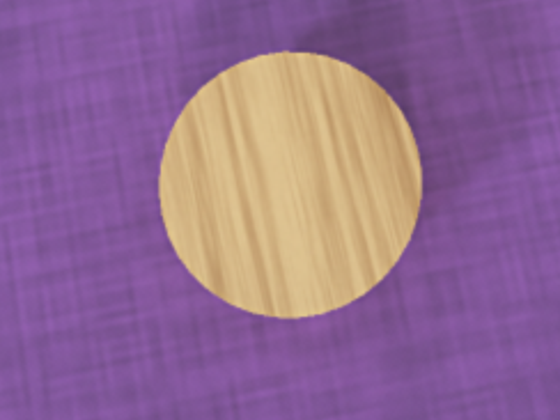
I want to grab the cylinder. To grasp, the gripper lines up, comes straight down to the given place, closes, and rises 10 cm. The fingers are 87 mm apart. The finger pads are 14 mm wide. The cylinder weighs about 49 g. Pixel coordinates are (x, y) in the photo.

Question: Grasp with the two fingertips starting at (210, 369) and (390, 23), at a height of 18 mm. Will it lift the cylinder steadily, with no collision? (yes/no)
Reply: yes
